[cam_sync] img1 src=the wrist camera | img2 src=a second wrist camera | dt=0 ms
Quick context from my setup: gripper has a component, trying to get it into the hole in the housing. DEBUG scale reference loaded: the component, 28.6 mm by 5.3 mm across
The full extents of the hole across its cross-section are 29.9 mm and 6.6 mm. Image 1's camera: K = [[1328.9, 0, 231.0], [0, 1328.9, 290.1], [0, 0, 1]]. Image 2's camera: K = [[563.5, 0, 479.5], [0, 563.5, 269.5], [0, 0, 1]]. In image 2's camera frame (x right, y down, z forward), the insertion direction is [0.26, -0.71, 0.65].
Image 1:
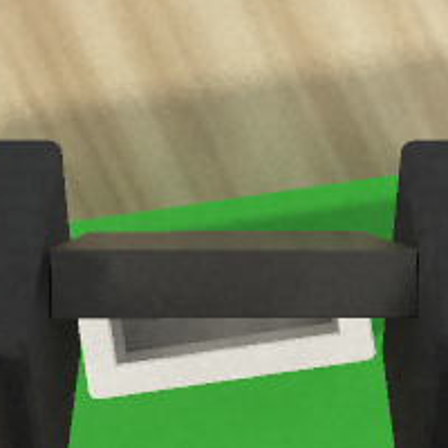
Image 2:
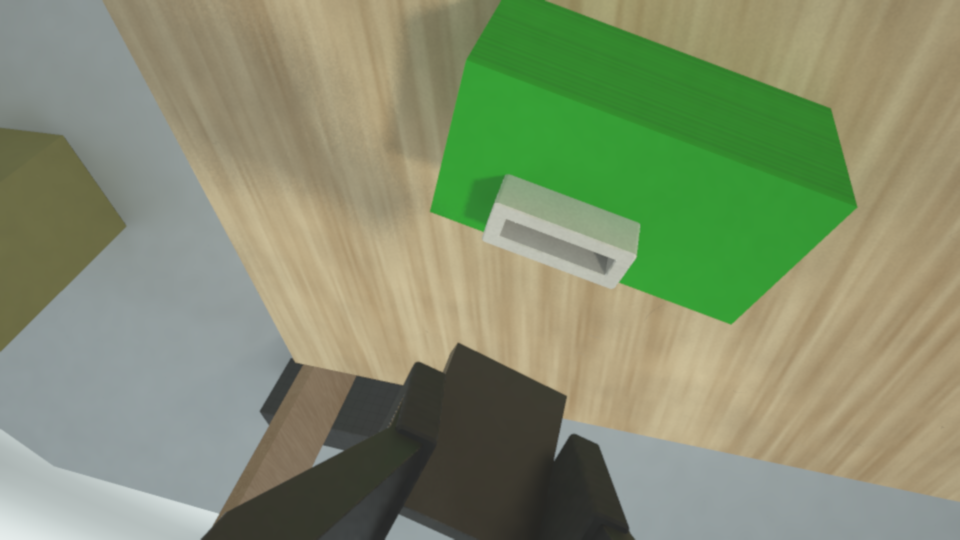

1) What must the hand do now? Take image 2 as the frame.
Turn the component 8° counterclockwise, as seen from its back end. Move the component 3 mm right and 9 mm toward the camera. Then slide it straight in.
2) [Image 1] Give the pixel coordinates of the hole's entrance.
(224, 323)
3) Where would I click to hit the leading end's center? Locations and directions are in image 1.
(226, 256)
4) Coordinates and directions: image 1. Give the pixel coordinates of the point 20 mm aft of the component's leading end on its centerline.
(229, 268)
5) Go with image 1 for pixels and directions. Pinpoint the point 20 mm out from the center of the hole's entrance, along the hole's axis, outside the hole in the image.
(223, 338)
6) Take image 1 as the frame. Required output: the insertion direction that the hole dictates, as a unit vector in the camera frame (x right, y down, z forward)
[0.00, -0.06, 1.00]
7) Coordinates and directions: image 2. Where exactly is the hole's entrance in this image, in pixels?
(556, 248)
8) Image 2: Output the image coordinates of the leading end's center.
(508, 373)
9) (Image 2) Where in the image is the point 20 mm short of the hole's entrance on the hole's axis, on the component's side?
(541, 306)
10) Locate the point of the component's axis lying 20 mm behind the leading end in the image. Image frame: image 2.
(485, 451)
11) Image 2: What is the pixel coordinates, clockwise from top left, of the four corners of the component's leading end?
(458, 341), (567, 395), (556, 404), (450, 352)
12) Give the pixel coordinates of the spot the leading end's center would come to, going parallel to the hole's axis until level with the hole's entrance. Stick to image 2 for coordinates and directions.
(537, 269)
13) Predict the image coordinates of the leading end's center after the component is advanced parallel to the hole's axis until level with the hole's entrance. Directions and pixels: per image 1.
(228, 247)
